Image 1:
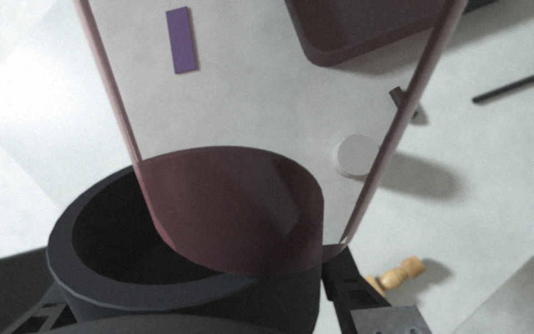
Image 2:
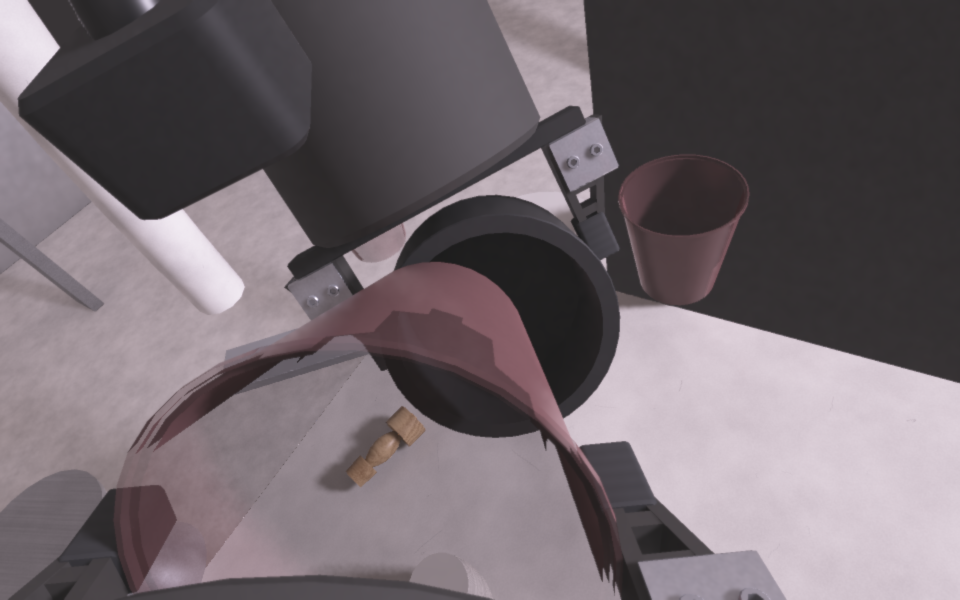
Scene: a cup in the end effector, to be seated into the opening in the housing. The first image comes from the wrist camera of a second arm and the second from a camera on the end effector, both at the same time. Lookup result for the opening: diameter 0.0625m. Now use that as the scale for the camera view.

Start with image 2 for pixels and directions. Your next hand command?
Tilt the cup's back end 7° right, pivoting on its tip. Move the cup 19 mm right. Then push it straight in.
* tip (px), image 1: (257, 195)
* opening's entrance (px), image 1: (195, 196)
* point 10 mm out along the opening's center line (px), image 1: (188, 166)
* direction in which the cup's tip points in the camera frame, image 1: [-0.06, 0.87, 0.50]
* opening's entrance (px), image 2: (501, 334)
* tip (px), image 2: (437, 347)
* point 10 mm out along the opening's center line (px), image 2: (504, 347)
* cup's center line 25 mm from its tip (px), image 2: (424, 388)
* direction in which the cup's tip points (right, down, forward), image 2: [0.06, -0.34, 0.94]
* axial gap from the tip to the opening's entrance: 3 mm
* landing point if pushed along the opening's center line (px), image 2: (438, 342)
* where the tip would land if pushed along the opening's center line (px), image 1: (258, 205)
